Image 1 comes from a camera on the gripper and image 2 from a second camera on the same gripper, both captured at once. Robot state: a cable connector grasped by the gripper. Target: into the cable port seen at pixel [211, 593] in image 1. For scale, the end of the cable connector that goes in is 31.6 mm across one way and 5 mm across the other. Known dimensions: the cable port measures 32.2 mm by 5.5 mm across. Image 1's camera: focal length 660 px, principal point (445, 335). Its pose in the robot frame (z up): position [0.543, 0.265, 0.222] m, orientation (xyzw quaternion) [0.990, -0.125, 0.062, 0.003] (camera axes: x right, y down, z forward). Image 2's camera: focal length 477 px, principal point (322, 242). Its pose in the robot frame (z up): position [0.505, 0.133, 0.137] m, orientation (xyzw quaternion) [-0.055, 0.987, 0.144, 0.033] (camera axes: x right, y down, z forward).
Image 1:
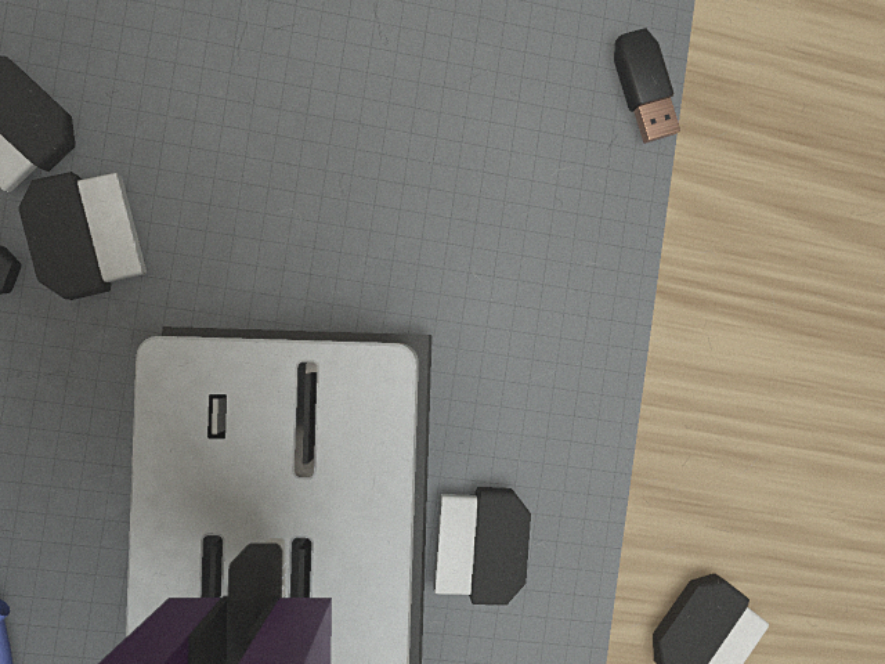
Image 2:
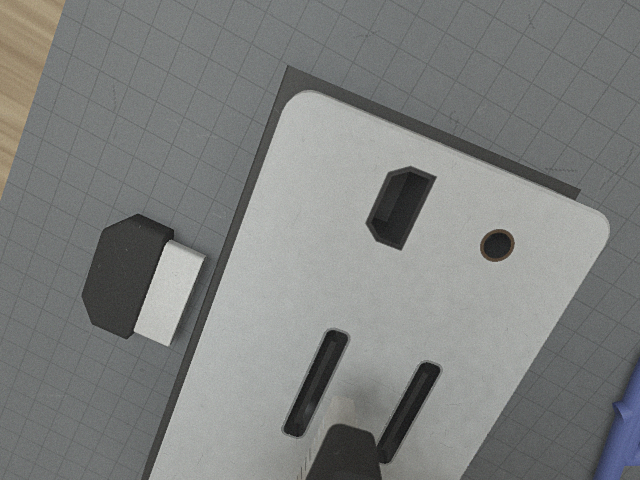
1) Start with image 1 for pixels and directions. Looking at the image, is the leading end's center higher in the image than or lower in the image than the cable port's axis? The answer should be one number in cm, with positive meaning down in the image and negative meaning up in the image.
-0.44
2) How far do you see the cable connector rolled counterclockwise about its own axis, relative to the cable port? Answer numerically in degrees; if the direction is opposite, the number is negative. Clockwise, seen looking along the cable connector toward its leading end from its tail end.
1.3
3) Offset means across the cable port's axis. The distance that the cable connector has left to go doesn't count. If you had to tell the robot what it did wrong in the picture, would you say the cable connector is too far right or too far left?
I'd say it's too far right.
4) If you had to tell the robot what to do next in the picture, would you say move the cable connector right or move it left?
I'd say move it left.
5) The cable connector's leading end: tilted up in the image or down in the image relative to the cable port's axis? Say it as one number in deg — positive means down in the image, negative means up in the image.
-0.4
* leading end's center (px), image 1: (275, 600)
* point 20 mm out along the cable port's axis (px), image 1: (183, 624)
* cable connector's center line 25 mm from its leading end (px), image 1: (246, 646)
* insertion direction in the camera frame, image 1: [-0.01, 0.01, 1.00]
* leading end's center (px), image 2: (318, 454)
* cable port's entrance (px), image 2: (404, 414)
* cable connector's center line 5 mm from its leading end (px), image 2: (319, 472)
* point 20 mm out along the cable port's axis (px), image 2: (422, 477)
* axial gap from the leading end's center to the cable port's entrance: 1.67 cm
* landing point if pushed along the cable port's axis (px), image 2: (317, 404)
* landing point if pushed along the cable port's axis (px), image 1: (290, 577)
